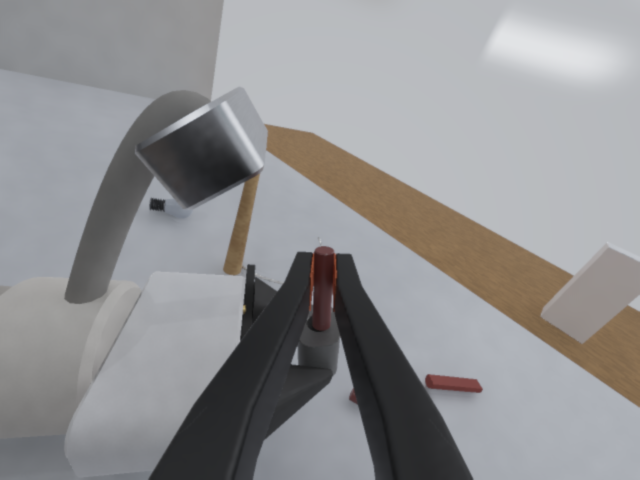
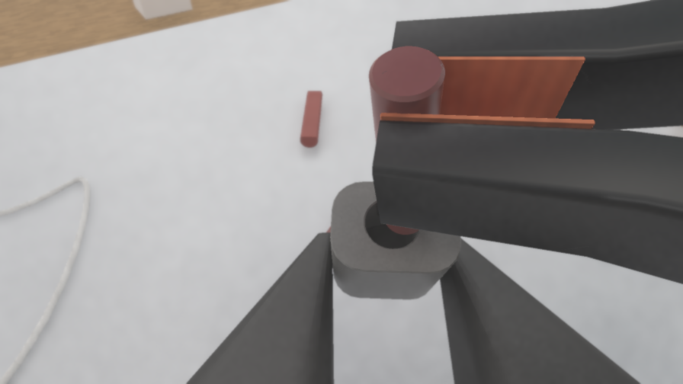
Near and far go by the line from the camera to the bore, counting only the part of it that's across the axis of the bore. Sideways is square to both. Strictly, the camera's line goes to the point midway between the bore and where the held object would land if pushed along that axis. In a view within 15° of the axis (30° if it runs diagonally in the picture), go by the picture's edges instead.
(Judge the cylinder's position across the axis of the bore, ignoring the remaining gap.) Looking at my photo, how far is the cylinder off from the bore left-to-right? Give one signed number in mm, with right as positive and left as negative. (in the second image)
+2 mm
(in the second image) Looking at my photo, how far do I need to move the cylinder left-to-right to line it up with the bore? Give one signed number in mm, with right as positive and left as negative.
-2 mm
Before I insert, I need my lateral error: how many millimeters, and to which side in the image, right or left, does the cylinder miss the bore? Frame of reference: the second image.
2 mm, right
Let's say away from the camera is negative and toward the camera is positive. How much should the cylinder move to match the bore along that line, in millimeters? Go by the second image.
+2 mm
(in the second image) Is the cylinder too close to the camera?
No.
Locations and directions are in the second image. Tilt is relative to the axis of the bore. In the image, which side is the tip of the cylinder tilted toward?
Right
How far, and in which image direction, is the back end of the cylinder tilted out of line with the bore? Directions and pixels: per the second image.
8° to the left
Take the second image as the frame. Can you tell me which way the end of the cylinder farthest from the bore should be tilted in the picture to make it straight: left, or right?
Right
